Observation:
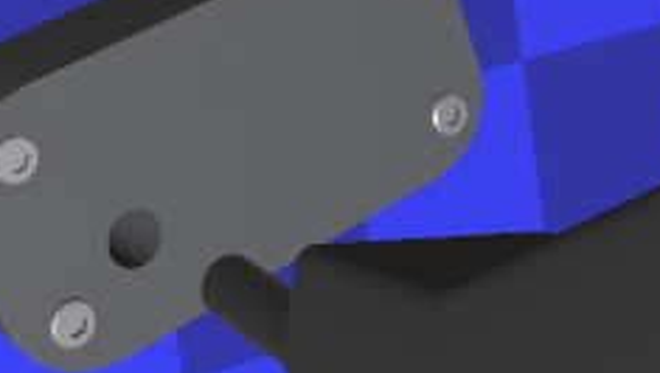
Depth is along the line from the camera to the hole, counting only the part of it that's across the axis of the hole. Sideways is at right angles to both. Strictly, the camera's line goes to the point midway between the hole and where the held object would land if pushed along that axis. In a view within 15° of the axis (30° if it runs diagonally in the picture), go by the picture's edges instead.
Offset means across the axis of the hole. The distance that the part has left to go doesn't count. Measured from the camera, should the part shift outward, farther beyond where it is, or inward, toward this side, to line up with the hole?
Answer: Inward
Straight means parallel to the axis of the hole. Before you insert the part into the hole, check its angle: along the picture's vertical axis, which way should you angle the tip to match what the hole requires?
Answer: Down
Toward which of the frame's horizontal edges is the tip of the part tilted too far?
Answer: Toward the top edge
